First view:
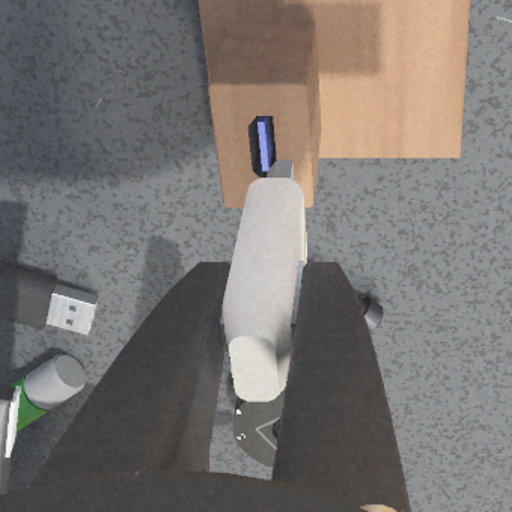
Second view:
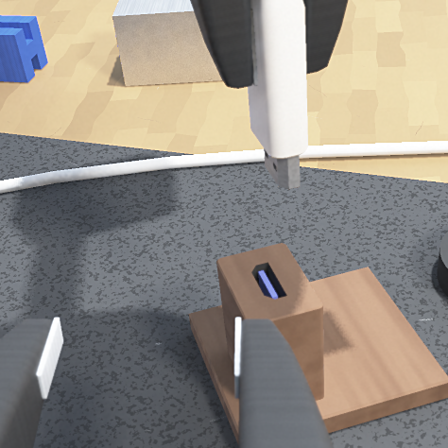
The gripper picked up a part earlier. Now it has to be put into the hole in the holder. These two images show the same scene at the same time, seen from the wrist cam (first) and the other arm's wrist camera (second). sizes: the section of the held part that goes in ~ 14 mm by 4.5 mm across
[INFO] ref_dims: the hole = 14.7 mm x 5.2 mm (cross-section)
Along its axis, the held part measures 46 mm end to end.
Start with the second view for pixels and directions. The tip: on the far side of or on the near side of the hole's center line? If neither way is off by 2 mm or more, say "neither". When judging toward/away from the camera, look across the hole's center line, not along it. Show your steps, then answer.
The second view: tip at [280, 174], hole at [267, 281]
The first view: tip at [282, 193], hole at [262, 149]
Let g be the gap along the axis, d the offset away from the second view's camera, and s the offset to the right in the second view
s ≈ 4.8 mm
In the second view it looks 24.3 mm out along the axis: 0.79 g + 0.62 d - 0.01 s = 24.3
In the first view it looks 6.8 mm out along the axis: 0.5 g - 0.87 d + 0.03 s = 6.8
Solving: g = 25.4 mm, d = 6.9 mm
Answer: Far side
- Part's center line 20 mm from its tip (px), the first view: [272, 260]
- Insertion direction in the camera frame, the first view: [0.00, -0.63, 0.77]
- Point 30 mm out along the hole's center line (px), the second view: [259, 174]
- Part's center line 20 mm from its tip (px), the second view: [276, 93]
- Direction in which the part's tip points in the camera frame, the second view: [0.08, 0.72, 0.69]
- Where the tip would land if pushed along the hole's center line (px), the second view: [285, 262]
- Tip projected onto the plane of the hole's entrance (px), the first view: [293, 125]
